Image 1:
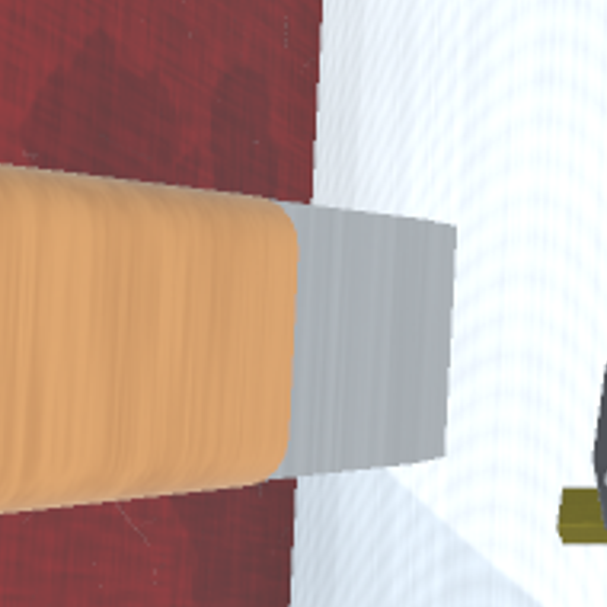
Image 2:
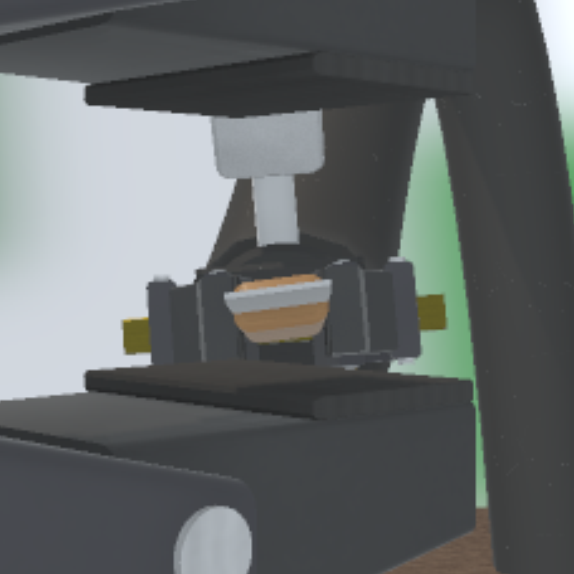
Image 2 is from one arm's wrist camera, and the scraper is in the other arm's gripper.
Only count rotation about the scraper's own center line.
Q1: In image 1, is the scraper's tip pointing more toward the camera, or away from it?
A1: away

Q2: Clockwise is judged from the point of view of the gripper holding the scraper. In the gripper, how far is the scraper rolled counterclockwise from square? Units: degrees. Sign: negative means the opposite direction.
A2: -3

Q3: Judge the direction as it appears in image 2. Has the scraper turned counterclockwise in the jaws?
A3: yes

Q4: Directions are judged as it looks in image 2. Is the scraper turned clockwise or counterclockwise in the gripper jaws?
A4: counterclockwise
